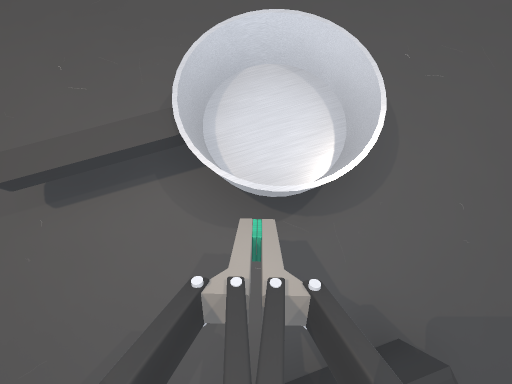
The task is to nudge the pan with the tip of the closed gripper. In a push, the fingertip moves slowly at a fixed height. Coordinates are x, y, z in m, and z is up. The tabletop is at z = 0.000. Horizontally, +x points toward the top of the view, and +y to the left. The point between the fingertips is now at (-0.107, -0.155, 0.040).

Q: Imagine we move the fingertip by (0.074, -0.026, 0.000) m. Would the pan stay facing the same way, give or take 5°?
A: No

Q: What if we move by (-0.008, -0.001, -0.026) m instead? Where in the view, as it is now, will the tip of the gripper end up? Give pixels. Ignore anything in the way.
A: (257, 247)

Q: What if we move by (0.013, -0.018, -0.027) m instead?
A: (283, 216)

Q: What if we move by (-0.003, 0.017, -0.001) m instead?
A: (228, 236)

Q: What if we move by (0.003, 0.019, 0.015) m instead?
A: (221, 222)

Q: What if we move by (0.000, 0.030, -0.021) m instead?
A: (212, 234)

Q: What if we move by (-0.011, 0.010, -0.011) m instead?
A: (240, 251)

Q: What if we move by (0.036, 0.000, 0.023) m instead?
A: (257, 158)

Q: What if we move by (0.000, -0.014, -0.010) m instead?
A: (279, 232)
